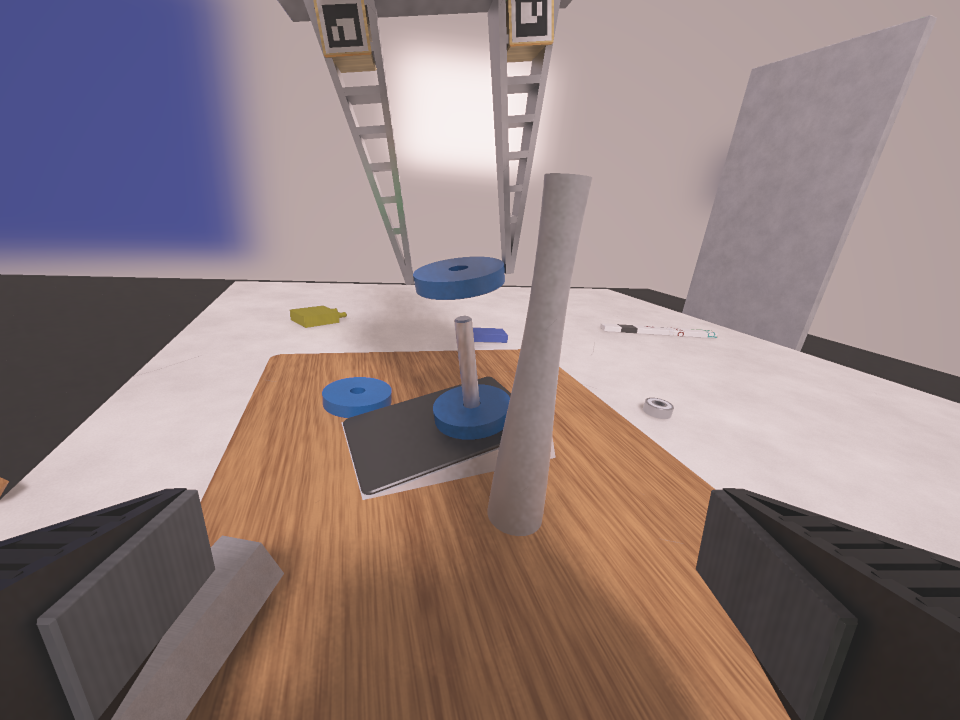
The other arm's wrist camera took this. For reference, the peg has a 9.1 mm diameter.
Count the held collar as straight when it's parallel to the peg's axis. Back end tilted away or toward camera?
toward
